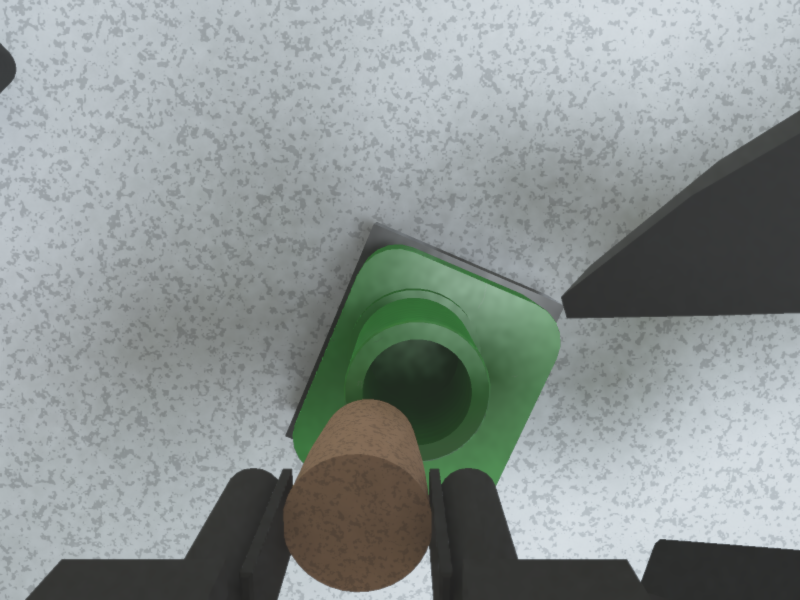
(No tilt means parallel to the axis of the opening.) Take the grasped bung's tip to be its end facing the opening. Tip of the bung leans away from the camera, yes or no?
No

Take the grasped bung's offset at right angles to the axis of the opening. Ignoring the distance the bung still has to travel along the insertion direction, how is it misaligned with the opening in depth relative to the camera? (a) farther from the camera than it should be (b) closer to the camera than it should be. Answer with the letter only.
a

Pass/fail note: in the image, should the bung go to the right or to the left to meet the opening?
To the right
